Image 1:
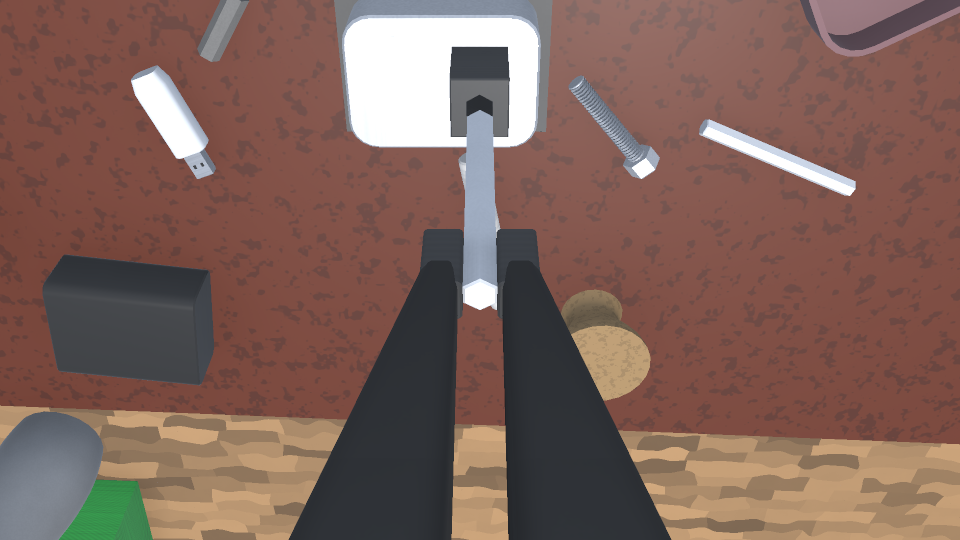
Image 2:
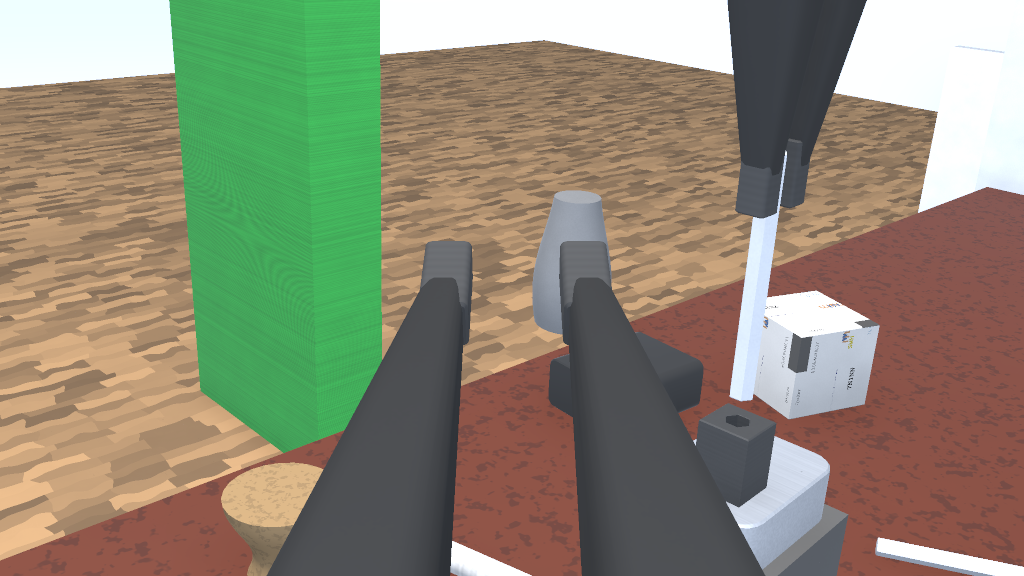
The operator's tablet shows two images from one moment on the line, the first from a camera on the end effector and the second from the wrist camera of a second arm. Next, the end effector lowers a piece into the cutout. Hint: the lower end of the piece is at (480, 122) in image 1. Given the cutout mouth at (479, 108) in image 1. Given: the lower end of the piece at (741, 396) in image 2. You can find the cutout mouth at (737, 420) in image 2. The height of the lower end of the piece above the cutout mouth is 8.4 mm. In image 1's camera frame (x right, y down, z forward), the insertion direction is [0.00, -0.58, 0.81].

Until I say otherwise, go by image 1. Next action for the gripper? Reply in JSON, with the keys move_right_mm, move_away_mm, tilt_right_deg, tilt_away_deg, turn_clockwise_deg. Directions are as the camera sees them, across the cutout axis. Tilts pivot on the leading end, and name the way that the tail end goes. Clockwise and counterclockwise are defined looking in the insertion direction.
{"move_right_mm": -0.1, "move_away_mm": 0.0, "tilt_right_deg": 0, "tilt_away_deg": 0, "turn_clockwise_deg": 0}
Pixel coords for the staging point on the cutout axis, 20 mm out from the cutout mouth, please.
(479, 142)
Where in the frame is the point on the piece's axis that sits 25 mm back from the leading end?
(480, 168)
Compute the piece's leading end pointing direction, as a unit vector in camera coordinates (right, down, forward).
[0.00, -0.59, 0.81]
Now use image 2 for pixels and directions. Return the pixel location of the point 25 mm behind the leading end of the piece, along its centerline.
(751, 321)
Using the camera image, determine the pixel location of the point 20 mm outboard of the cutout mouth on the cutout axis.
(746, 362)
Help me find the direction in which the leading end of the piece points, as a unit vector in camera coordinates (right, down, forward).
[-0.04, 0.93, 0.37]
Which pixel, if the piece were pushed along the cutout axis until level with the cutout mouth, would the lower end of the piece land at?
(737, 420)
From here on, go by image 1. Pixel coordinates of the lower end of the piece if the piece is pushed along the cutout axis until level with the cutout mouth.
(480, 108)
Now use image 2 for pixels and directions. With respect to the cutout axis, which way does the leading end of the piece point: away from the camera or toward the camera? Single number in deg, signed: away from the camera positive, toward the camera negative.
0
